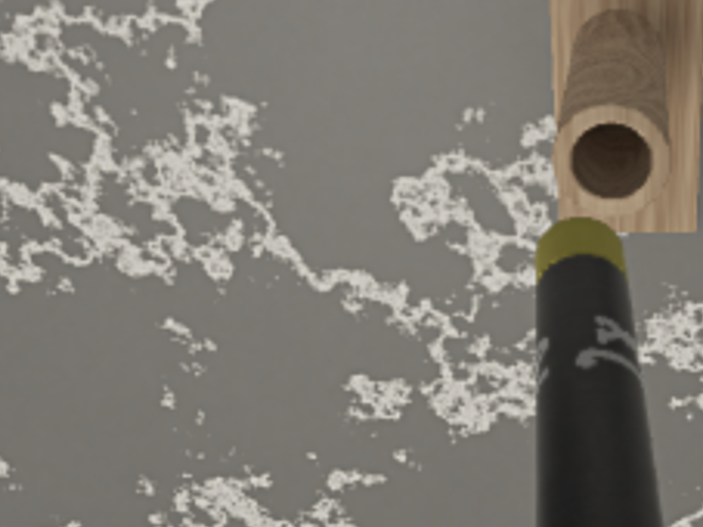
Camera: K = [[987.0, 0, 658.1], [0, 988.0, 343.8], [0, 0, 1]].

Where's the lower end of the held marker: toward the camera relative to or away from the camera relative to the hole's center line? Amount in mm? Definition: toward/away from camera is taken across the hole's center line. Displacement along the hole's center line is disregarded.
away, 0.6 mm
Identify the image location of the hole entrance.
(611, 162)
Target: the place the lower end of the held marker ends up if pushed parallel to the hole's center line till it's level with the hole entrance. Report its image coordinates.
(589, 162)
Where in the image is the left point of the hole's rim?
(570, 158)
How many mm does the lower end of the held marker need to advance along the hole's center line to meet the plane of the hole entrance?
42.6 mm
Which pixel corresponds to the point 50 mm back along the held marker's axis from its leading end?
(592, 426)
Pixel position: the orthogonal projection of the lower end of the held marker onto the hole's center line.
(605, 252)
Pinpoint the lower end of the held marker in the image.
(579, 253)
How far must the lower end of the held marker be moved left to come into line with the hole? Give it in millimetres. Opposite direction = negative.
-4.9
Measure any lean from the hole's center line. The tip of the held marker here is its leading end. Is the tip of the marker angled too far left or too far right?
Too far left
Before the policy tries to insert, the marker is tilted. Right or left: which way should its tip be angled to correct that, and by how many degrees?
Right, 5 degrees
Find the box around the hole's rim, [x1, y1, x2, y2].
[570, 124, 651, 199]
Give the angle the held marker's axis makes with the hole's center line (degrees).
6 degrees
